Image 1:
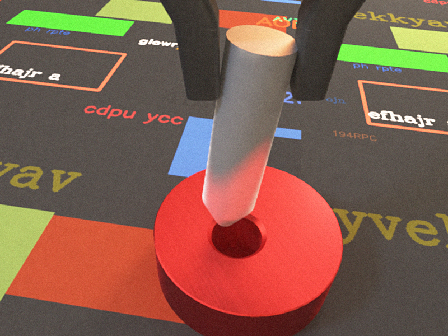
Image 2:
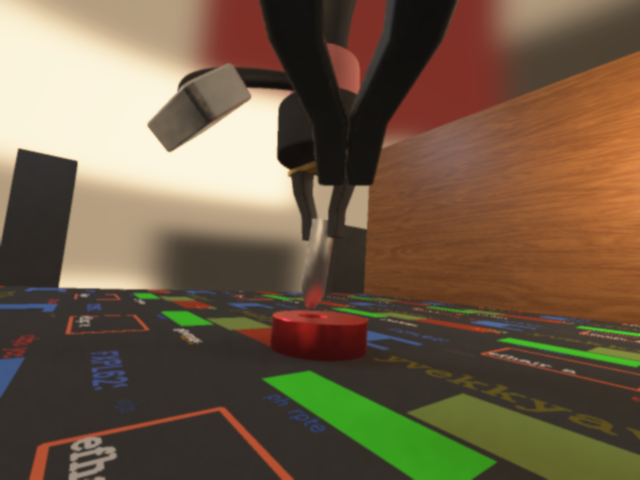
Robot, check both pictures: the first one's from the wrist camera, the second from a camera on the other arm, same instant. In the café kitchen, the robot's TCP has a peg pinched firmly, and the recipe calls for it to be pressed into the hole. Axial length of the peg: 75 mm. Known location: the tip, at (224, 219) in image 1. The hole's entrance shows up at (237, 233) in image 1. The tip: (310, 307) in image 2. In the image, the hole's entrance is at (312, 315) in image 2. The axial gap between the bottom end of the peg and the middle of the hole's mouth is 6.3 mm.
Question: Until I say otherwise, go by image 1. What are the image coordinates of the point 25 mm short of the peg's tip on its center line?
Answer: (234, 173)
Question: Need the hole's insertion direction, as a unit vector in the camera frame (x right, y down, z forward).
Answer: [-0.05, 0.73, 0.68]
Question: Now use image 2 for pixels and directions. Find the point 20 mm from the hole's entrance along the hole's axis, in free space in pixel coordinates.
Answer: (314, 291)
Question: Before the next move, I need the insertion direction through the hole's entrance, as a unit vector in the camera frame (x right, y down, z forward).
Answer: [-0.06, 0.99, -0.11]
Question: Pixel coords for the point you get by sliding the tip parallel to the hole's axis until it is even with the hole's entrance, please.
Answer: (309, 315)
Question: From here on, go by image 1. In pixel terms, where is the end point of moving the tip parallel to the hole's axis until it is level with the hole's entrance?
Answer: (223, 229)
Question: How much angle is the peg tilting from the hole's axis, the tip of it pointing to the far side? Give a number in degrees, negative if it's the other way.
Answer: -3
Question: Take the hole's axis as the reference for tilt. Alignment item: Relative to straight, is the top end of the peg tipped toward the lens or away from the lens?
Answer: The top end is tipped 3° away from the lens.
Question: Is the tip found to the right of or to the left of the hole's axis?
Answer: Left
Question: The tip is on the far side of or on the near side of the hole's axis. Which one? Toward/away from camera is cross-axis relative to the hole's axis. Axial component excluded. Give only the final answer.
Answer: Far side
